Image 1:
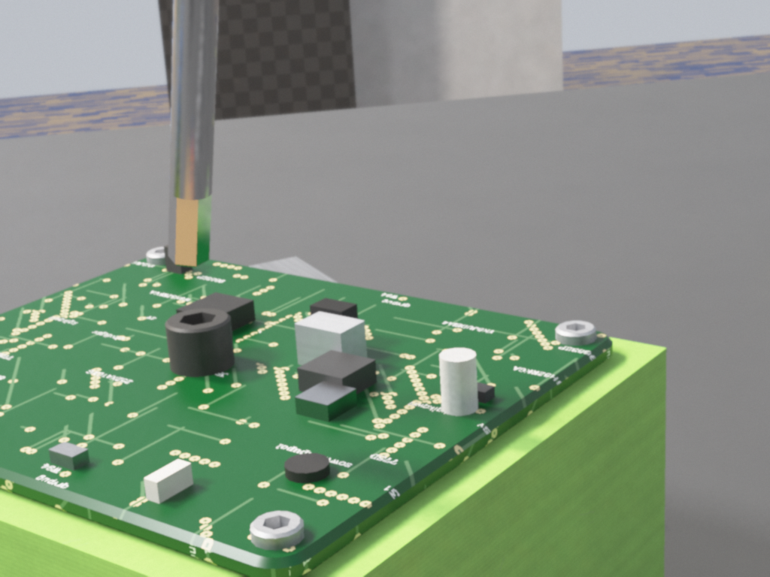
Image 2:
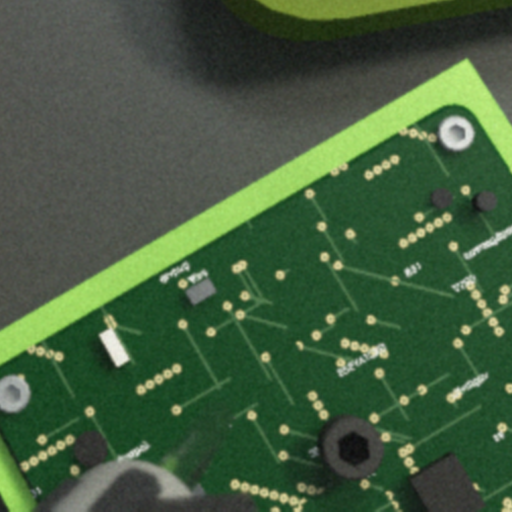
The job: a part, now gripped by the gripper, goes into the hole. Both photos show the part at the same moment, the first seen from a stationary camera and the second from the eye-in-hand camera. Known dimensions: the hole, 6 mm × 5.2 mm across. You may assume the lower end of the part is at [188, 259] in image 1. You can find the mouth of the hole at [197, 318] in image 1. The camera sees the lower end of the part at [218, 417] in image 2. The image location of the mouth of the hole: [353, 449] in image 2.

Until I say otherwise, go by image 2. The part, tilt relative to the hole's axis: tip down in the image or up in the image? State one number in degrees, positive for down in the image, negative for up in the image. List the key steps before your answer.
Tip at [218, 417]
50 mm back along its center line: [169, 485]
If it were straight, that would be at [242, 452]
The difference has a component of 34.8 px down in the image
At about 8.47 px/mm, that's 34.8 / 8.47 = 4.1 mm
Its tail end leans asin(4.1 / 50) = 5° that way, so its tip points up in the image
Answer: -5

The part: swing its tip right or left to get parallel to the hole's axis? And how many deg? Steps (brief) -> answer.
Tip at [218, 417]
50 mm back along its center line: [169, 485]
If it were straight, that would be at [242, 452]
The difference has a component of 73.0 px left
At about 8.19 px/mm, that's 73.0 / 8.19 = 8.9 mm
Its tail end leans asin(8.9 / 50) = 10° that way, so its tip points right
Answer: Left, 10 degrees

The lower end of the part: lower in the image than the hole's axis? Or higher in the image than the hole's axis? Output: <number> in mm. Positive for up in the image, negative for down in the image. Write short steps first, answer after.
Tip at [218, 417], hole at [353, 449]
Gap along the axis ≈ 17.2 mm
Pushed straight in, it lands at [212, 408]
Its miss has a component of 39.5 px up in the image
Scale that way ≈ 6.12 px/mm
Offset = 39.5 / 6.12 = 6.5 mm
Answer: 6.5
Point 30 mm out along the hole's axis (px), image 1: [176, 130]
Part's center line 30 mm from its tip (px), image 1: [194, 44]
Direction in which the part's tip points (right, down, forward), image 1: [-0.09, 0.89, 0.45]
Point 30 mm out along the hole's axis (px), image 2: [385, 470]
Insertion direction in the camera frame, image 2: [0.05, 0.19, 0.98]
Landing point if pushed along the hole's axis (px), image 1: [201, 376]

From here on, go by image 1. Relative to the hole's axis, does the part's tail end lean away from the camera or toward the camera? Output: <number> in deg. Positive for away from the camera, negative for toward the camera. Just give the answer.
-9

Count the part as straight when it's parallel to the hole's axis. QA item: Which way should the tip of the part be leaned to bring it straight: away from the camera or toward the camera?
The tip should be leaned 9° toward the camera.
